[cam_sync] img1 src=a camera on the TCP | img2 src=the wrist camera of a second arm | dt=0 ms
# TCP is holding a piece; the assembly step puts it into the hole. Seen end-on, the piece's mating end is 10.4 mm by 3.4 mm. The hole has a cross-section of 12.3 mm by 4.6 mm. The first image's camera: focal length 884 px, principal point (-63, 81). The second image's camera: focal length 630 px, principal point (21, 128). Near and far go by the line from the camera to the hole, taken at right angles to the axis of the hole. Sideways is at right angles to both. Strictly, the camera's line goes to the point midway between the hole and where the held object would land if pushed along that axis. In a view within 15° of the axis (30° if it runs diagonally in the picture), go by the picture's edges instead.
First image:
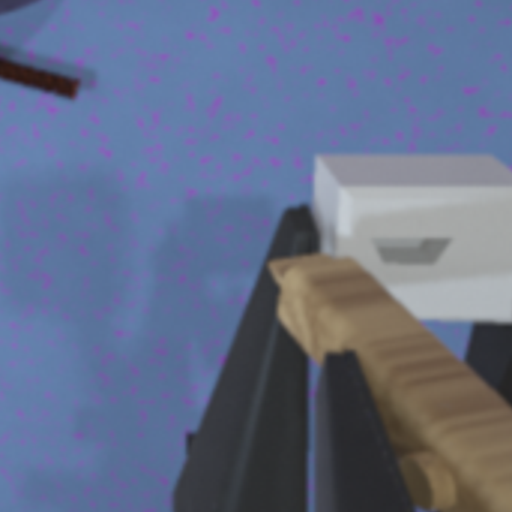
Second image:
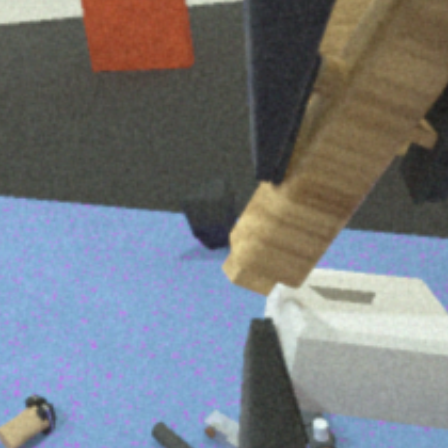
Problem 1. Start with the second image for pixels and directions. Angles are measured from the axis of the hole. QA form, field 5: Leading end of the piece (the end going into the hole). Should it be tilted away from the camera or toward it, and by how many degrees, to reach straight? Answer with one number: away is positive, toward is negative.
-4°
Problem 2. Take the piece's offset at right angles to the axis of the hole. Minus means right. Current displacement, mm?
16.0 mm
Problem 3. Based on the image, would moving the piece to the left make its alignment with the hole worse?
Yes
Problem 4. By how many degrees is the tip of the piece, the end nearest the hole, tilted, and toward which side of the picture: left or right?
20° to the left
